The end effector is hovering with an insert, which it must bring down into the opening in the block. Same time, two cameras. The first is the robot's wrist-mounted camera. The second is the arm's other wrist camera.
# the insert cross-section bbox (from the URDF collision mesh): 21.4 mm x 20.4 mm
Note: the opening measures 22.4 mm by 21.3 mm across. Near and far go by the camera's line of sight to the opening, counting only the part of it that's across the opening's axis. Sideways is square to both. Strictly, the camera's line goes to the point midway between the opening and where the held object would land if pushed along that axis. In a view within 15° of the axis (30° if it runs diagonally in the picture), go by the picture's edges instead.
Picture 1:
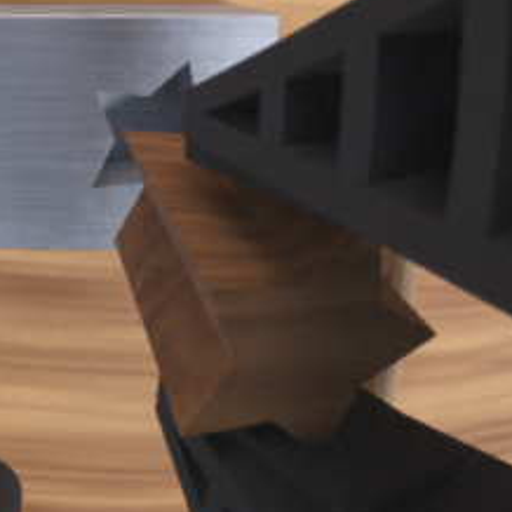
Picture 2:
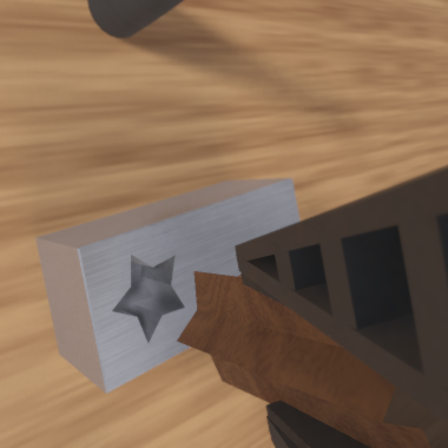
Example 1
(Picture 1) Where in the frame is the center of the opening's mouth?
[160, 139]
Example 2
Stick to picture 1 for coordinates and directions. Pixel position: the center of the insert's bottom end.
[196, 183]
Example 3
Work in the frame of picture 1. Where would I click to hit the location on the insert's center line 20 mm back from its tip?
[251, 263]
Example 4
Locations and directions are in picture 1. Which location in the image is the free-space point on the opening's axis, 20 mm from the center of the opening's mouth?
[190, 178]
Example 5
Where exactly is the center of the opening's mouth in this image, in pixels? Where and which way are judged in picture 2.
[151, 294]
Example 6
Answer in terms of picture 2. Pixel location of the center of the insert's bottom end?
[221, 319]
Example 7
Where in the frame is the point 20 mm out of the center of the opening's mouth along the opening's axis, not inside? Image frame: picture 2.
[212, 315]
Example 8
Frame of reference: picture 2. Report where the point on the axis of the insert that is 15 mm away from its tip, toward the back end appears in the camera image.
[287, 337]
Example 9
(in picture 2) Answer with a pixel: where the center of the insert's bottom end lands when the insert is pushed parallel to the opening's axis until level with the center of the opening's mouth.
[150, 294]
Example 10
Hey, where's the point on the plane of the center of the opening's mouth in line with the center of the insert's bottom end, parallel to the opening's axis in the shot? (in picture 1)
[162, 139]
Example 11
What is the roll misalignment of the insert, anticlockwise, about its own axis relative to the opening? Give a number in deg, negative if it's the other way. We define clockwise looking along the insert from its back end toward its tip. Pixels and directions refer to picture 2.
0
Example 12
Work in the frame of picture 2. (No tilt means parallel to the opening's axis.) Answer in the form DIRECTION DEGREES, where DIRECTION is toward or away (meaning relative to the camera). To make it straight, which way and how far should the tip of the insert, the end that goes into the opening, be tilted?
toward 6
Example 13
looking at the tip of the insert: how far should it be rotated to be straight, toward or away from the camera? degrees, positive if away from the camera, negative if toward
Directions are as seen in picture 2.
-6°
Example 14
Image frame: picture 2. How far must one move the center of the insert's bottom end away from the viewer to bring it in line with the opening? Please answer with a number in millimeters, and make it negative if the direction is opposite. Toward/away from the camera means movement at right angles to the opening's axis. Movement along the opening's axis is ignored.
+0.2
